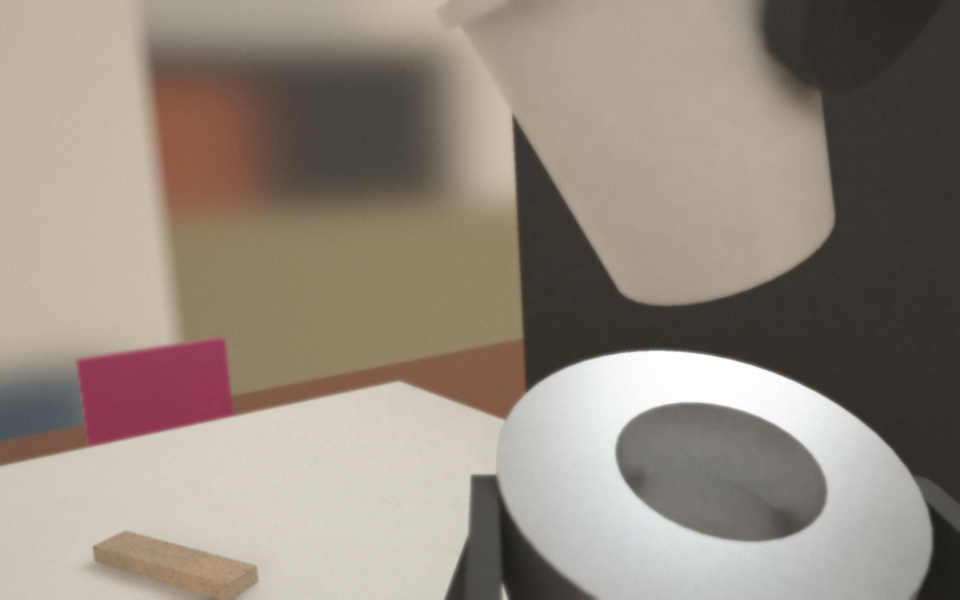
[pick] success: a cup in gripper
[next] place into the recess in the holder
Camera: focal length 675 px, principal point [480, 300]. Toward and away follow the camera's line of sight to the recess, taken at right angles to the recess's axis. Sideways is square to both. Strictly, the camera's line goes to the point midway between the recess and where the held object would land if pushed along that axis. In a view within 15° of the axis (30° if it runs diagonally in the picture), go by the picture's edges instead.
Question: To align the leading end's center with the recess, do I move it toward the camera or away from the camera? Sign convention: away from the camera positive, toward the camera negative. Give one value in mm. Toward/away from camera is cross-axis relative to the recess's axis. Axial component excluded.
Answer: 3.3

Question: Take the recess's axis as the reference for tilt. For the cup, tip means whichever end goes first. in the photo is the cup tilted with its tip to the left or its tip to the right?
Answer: right

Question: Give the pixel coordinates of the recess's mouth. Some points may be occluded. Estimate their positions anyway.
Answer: [717, 462]

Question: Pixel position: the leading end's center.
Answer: [716, 244]

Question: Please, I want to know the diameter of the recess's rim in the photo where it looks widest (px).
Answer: 218

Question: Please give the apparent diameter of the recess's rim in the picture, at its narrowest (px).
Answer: 131

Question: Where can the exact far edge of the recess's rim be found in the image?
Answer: [725, 405]

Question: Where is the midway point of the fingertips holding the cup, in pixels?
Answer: [651, 15]

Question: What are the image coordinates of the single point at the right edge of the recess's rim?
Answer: [827, 489]

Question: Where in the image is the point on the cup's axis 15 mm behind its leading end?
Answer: [670, 113]

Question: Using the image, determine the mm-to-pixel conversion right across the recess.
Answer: 8.3

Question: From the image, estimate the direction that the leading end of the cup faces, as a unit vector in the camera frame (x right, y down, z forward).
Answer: [0.43, 0.82, 0.37]

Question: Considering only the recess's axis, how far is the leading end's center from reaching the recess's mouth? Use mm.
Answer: 31.6 mm

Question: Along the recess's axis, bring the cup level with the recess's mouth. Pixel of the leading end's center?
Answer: [678, 470]

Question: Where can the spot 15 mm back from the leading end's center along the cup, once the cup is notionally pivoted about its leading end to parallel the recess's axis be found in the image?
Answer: [741, 100]
